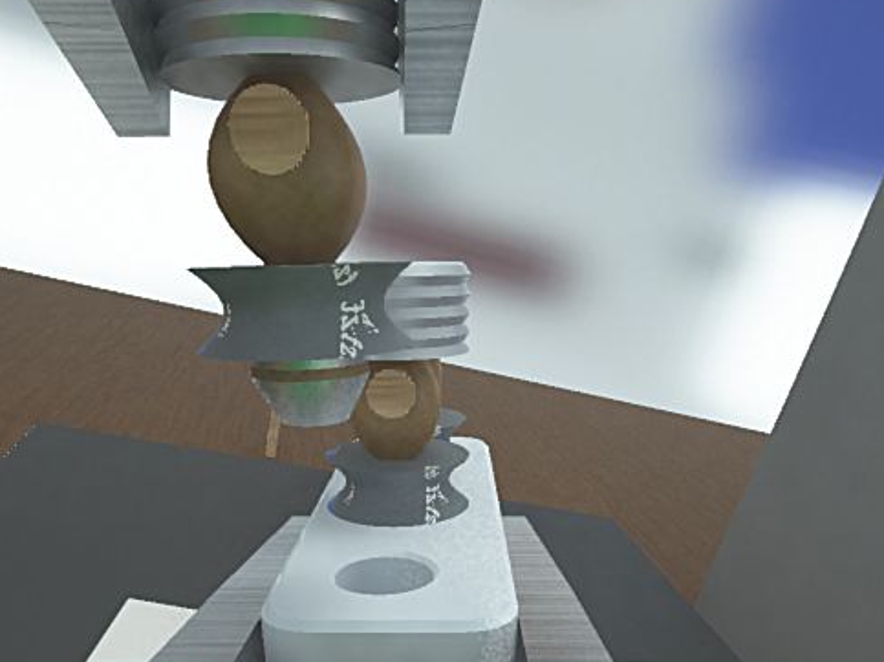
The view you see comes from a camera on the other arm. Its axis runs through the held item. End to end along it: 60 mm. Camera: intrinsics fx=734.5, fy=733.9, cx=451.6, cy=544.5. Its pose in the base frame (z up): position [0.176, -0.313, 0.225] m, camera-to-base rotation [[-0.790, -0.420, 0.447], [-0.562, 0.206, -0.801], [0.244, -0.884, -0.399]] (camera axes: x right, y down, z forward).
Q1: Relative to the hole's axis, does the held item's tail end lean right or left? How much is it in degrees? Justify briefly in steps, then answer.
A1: Tip at (315, 419)
50 mm back along its center line: (278, 26)
If it were straight, that would be at (288, 26)
The difference has a component of 9.7 px left
At about 8.08 px/mm, that's 9.7 / 8.08 = 1.2 mm
Its tail end leans asin(1.2 / 50) = 1° that way, so its tip points right
=> left, 1°
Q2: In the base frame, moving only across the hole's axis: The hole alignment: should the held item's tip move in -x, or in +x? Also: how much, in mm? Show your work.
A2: Move right ≈ 9.7 mm, along [-0.70, -0.67, 0.24]
Move away from the camera ≈ 5.7 mm, along [0.68, -0.73, -0.08]
x: 9.7 × -0.7 + 5.7 × 0.68 = -2.9 mm
=> -x, 2.9 mm
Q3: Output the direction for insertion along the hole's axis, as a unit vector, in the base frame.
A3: [-0.23, -0.10, -0.97]
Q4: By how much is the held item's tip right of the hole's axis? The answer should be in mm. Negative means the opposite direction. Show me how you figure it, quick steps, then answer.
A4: Tip at (315, 419), hole at (384, 571)
Gap along the axis ≈ 28.3 mm
Pushed straight in, it lands at (327, 588)
Its miss has a component of 57.5 px left
Scale that way ≈ 5.93 px/mm
Offset = 57.5 / 5.93 = 9.7 mm
=> -9.7
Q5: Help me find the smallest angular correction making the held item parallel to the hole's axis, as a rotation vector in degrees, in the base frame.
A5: [1, -1, 0]
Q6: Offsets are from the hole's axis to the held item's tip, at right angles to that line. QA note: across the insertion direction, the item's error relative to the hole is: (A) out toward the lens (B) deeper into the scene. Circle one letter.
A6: A
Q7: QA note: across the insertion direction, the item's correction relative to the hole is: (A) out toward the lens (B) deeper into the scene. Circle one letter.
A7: B
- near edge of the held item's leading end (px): (314, 426)
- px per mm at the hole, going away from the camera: 2.3
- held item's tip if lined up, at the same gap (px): (378, 409)
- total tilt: 1°
